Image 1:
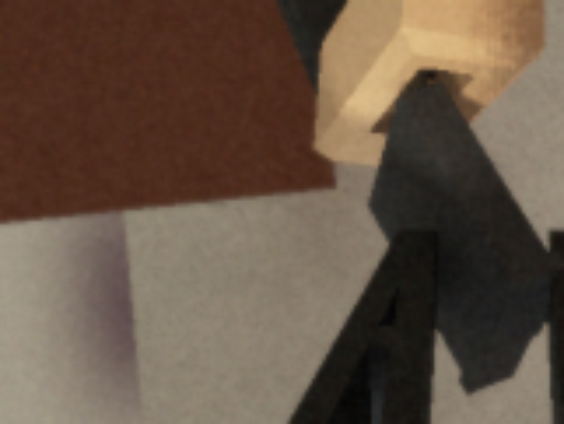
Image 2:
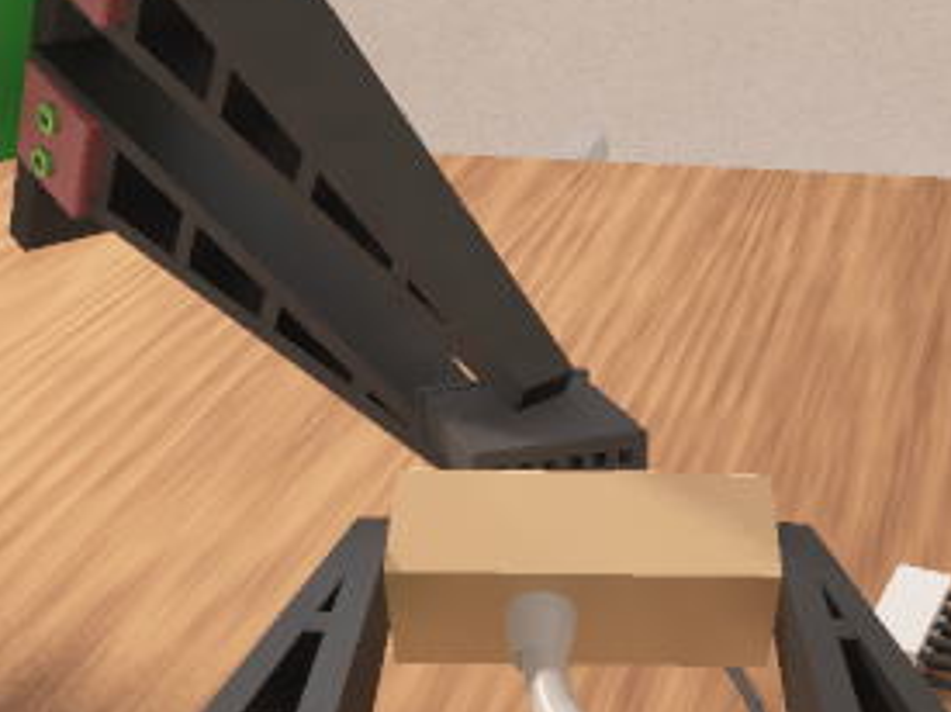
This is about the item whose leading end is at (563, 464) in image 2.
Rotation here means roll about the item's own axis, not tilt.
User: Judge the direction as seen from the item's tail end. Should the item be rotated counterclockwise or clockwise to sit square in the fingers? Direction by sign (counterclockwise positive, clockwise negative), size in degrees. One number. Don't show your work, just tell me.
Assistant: 14.4
